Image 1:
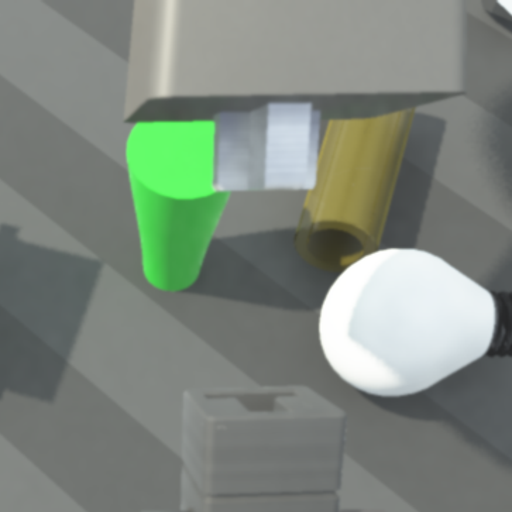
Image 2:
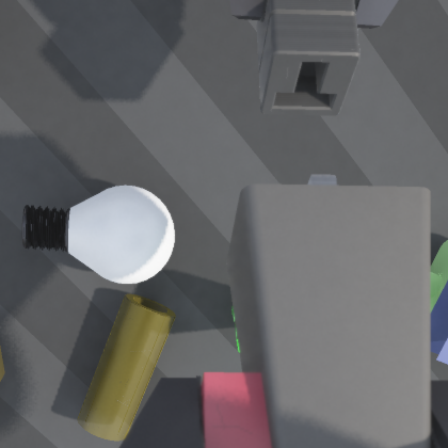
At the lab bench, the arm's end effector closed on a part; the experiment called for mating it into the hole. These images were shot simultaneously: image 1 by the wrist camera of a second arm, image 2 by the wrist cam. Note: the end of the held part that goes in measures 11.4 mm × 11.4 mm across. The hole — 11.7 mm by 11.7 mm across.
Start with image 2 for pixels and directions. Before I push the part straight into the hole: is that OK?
Yes. It's lined up and straight, so slide it straight in.
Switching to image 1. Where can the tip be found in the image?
(271, 189)
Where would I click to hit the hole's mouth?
(260, 400)
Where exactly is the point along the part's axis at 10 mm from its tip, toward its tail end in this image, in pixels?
(276, 92)
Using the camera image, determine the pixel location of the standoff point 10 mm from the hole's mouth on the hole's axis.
(264, 317)
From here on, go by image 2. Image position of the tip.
(316, 192)
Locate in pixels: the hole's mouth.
(308, 86)
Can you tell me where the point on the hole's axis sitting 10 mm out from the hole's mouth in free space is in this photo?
(311, 128)
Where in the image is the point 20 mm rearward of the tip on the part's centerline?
(323, 290)
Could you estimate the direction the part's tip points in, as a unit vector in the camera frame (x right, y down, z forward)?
[0.00, -0.95, 0.31]
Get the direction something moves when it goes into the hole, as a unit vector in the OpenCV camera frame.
[0.00, -0.95, 0.31]
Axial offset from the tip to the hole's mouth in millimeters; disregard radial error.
24.3 mm
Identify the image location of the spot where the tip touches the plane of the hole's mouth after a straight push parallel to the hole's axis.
(308, 86)
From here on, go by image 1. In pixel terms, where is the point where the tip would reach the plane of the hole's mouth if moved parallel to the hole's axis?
(260, 400)
